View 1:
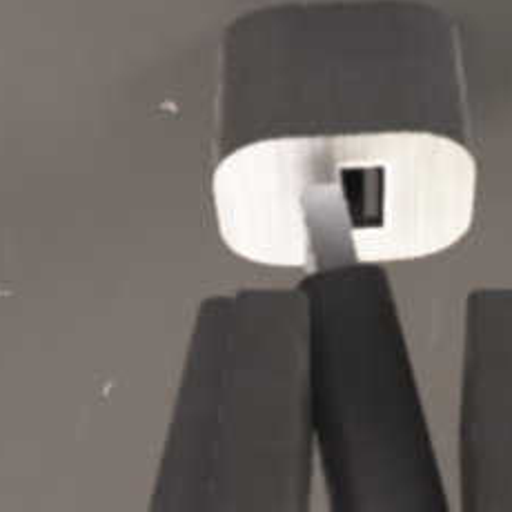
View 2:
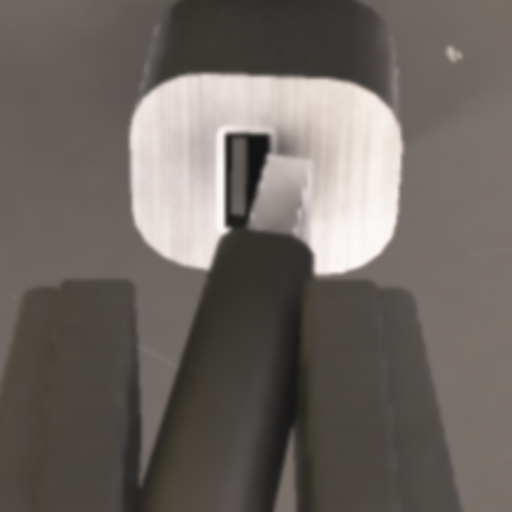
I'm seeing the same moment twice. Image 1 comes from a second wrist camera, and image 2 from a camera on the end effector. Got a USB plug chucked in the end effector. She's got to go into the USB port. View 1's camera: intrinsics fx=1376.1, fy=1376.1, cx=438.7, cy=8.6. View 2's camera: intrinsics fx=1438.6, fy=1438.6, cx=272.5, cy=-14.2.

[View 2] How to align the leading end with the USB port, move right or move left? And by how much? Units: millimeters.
Left, 4.6 mm
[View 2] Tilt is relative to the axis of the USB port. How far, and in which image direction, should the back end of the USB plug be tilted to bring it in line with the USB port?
8° to the right
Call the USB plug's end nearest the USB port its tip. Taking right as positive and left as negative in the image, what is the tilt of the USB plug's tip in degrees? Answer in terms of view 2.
8°
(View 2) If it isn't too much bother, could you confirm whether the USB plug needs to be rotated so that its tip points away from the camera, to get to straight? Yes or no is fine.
Yes
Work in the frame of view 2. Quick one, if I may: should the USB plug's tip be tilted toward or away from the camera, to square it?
Away
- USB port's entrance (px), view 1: [363, 198]
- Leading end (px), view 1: [321, 221]
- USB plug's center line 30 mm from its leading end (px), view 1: [378, 471]
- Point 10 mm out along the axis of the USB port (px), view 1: [368, 279]
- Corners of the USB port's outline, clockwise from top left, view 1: [339, 166], [385, 164], [385, 228], [342, 230]
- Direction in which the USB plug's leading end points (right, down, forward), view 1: [-0.23, -0.64, 0.73]
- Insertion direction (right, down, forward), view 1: [-0.09, -0.75, 0.66]
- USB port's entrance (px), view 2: [246, 181]
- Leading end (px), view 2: [289, 200]
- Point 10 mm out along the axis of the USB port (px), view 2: [240, 241]
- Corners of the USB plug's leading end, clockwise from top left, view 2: [268, 152], [313, 158], [310, 245], [267, 239]
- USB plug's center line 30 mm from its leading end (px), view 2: [226, 440]
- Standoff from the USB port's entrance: 2.7 mm
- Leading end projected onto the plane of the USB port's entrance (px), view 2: [290, 184]
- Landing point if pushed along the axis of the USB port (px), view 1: [321, 200]
